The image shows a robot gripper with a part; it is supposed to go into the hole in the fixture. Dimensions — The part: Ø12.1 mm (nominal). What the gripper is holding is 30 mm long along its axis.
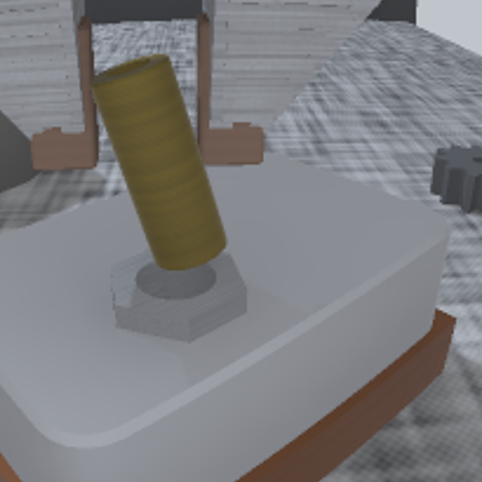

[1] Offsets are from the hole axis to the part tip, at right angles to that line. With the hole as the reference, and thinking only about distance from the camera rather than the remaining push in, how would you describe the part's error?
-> Further from the camera than the target
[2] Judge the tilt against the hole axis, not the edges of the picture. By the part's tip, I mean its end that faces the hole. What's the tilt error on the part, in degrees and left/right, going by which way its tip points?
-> 15° right
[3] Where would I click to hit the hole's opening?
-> (176, 277)
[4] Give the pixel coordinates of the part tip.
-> (190, 248)
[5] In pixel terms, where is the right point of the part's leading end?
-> (227, 238)
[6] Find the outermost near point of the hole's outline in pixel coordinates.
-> (176, 299)
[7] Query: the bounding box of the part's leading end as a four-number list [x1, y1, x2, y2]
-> [154, 228, 227, 270]
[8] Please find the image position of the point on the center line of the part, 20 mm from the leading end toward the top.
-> (151, 134)
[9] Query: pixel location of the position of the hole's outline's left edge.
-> (135, 278)
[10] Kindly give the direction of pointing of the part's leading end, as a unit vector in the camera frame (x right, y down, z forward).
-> [0.31, 0.85, 0.41]
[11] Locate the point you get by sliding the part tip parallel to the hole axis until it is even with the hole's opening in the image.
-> (190, 265)
